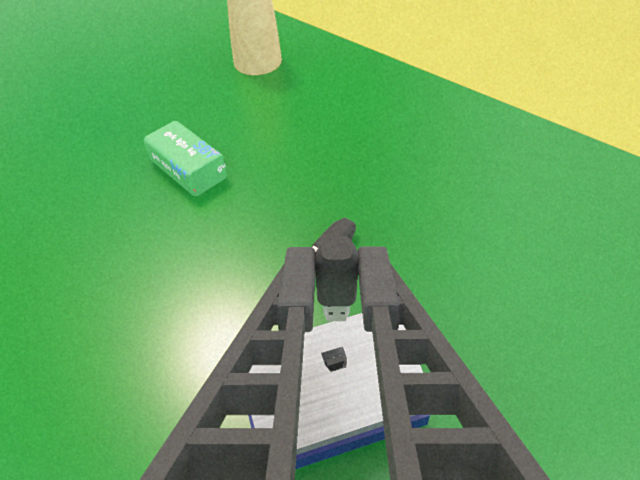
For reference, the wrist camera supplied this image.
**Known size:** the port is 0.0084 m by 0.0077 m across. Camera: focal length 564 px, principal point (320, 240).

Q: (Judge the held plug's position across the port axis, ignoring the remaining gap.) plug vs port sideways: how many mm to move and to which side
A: 3 mm, right

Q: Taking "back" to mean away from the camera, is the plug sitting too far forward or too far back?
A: too far back

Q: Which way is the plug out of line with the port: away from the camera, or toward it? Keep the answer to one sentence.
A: It is out of line away from the camera.

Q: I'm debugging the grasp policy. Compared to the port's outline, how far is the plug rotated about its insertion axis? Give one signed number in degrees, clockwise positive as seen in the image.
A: 18.0°

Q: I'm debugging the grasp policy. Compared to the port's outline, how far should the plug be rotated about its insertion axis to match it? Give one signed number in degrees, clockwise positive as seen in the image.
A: -18.0°

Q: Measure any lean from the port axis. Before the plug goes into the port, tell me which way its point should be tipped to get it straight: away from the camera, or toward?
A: Away

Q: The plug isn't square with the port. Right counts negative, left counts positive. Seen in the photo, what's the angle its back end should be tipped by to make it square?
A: -5.2°

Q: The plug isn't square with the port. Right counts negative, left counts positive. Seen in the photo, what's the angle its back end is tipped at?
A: 5.2°

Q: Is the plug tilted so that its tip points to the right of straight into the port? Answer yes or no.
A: yes
